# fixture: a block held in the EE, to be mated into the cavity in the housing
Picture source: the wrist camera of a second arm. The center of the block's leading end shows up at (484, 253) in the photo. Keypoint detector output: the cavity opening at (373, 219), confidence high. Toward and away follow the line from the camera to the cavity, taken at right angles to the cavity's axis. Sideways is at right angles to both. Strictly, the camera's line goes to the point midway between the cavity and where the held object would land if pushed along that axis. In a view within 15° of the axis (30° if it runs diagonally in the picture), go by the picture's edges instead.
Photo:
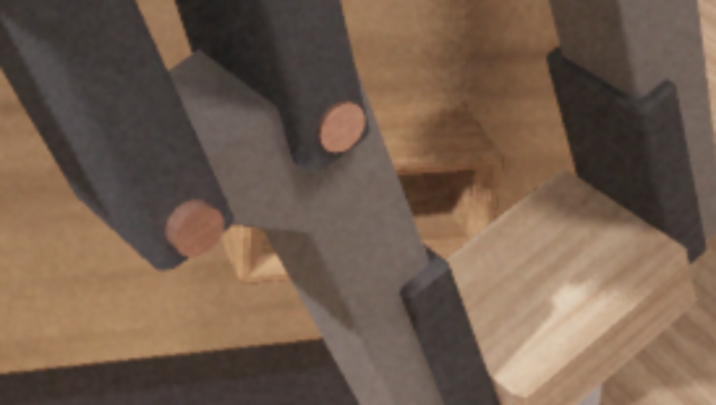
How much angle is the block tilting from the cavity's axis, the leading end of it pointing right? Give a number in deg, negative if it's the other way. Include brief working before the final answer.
Leading end at (484, 253)
20 mm back along its center line: (600, 339)
If it were straight, that would be at (547, 350)
The difference has a component of 52.3 px right
At about 9.29 px/mm, that's 52.3 / 9.29 = 5.6 mm
Its back end leans asin(5.6 / 20) = 16° that way, so its leading end points left
Answer: -16
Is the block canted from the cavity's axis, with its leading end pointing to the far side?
No
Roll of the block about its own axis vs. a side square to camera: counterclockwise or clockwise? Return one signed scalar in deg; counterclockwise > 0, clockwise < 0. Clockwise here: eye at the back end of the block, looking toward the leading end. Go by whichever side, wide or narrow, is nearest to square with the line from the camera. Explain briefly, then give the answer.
Across its leading end, its midline runs from (406, 315) to (559, 194)
Square to the camera, that would run from (423, 335) to (545, 171)
So it's rolled about 23° clockwise
Answer: -23
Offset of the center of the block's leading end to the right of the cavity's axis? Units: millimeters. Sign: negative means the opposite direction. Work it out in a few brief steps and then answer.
Leading end at (484, 253), cavity at (373, 219)
Gap along the axis ≈ 15.1 mm
Pushed straight in, it lands at (442, 189)
Its miss has a component of 74.4 px right
Scale that way ≈ 8.19 px/mm
Offset = 74.4 / 8.19 = 9.1 mm
Answer: 9.1
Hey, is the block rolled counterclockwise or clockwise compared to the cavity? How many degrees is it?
25° counterclockwise
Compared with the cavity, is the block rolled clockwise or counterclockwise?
Counterclockwise
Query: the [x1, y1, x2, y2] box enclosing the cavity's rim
[264, 176, 480, 263]
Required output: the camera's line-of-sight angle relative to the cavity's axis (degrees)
35
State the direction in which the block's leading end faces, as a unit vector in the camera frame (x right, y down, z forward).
[-0.65, -0.46, 0.60]
